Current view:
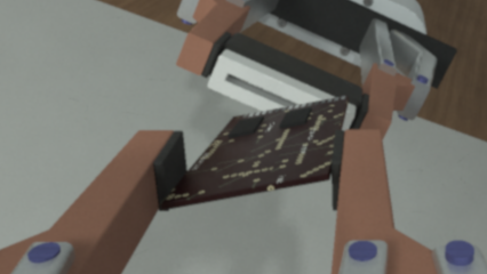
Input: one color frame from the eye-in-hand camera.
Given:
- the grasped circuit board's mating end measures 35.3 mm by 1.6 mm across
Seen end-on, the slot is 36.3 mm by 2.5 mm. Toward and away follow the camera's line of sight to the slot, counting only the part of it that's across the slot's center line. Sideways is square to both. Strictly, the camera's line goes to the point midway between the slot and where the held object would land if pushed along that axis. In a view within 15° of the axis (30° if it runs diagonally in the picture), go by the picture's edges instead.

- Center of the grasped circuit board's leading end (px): (291, 108)
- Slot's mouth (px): (281, 101)
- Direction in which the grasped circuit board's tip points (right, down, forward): [0.01, -0.18, 0.98]
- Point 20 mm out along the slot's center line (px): (268, 126)
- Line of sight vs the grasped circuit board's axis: 18°
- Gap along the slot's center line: 5.7 mm
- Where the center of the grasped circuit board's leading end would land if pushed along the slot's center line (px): (294, 101)
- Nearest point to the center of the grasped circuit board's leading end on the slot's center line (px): (277, 108)
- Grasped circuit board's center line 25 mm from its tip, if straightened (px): (275, 143)
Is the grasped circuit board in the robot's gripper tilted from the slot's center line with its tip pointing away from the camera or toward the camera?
Away
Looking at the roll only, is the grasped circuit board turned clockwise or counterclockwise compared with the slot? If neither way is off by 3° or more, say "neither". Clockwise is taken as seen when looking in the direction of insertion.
Counterclockwise
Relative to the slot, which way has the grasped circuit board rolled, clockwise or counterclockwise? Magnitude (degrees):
36° counterclockwise
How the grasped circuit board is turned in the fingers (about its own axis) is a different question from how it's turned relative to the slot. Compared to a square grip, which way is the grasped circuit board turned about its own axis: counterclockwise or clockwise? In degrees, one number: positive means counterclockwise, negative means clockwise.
11
